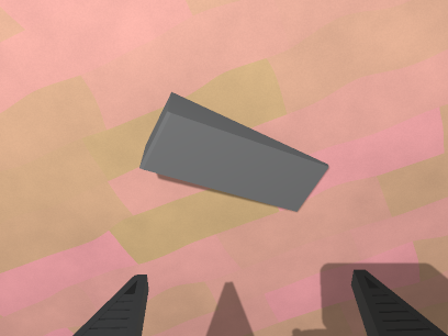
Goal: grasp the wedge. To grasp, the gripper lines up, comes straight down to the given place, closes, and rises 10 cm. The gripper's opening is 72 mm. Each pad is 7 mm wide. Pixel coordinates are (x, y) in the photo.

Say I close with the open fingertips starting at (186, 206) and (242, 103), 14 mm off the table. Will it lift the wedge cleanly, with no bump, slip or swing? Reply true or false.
true
